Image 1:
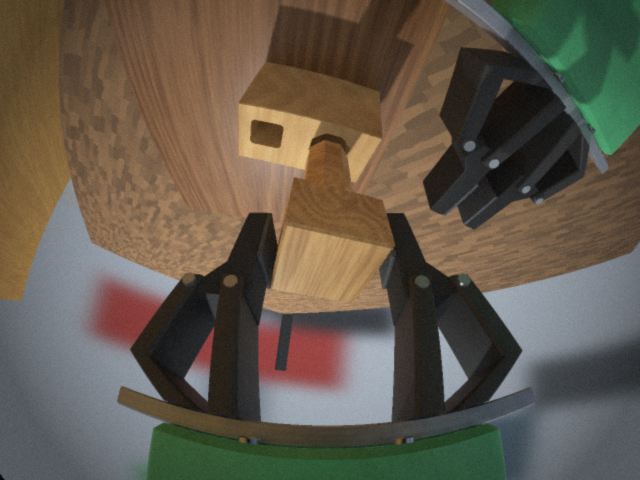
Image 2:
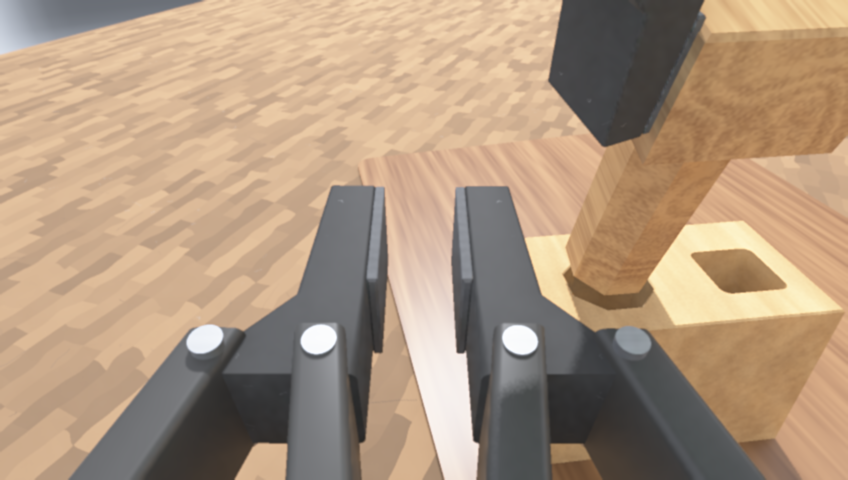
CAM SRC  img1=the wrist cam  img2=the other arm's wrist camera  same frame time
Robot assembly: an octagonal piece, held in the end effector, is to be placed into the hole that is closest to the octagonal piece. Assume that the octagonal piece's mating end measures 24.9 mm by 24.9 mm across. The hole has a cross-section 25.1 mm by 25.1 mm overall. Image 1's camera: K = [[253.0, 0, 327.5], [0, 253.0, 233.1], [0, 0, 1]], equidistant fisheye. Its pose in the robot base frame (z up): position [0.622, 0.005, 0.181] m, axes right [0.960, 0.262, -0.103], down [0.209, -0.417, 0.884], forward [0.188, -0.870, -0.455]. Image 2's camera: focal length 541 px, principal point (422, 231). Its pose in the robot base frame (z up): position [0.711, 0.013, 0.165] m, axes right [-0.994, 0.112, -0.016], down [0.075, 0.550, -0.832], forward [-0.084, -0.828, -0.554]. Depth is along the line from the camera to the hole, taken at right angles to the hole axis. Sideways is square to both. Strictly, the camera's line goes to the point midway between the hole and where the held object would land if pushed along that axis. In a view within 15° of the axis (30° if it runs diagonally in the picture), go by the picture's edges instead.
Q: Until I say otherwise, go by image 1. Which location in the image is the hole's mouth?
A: (328, 149)

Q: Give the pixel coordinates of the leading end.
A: (326, 158)

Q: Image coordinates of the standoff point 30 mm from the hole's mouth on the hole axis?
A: (323, 184)

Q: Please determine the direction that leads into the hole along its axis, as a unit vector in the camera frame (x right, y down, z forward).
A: [0.10, -0.88, 0.46]

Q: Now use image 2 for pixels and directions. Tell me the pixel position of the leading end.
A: (607, 260)

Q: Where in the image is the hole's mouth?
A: (607, 280)

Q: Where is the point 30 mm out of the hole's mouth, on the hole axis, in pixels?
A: (626, 196)

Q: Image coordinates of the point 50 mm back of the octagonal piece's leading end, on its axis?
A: (671, 144)

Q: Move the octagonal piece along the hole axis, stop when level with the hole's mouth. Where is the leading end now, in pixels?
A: (604, 275)

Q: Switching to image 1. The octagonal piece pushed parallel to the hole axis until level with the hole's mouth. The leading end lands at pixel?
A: (327, 152)

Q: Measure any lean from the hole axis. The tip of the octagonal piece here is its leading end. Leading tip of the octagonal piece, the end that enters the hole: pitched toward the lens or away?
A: Away

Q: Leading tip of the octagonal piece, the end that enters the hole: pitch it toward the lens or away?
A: Toward the lens

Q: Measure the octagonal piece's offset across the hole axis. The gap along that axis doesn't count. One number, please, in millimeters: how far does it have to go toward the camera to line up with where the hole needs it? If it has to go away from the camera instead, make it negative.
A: +2.7 mm

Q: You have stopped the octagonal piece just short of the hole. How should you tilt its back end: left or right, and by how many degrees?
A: Left, 4°

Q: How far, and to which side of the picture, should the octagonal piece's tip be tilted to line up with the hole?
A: 4° to the right

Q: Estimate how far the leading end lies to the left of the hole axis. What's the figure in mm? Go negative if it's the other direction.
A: 0.5
